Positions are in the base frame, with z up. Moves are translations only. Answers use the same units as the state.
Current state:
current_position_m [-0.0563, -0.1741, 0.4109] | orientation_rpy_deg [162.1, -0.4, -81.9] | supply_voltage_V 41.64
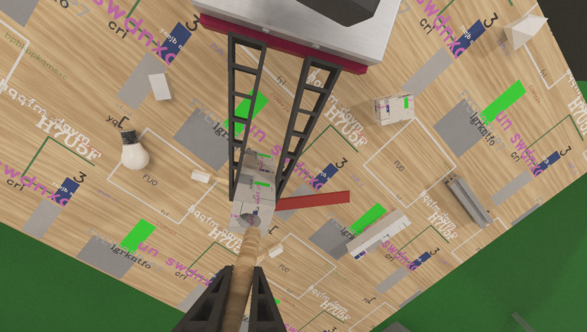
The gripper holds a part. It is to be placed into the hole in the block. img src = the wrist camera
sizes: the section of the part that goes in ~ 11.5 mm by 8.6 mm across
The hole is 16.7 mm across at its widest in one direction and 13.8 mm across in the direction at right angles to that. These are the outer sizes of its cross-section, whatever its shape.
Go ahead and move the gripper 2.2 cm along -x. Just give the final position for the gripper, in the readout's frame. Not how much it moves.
[-0.0783, -0.1741, 0.4109]

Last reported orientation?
[162.1, -0.4, -81.9]
